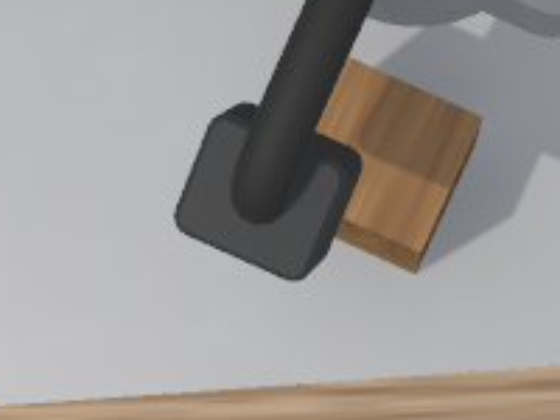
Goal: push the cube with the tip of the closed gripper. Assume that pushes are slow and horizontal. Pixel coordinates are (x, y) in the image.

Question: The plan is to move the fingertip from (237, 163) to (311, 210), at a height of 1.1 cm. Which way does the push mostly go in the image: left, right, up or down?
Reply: right

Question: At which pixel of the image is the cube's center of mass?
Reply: (381, 168)

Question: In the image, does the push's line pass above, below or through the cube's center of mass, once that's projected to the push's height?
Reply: Below it

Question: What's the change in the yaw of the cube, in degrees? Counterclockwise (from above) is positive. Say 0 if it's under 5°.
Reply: 26
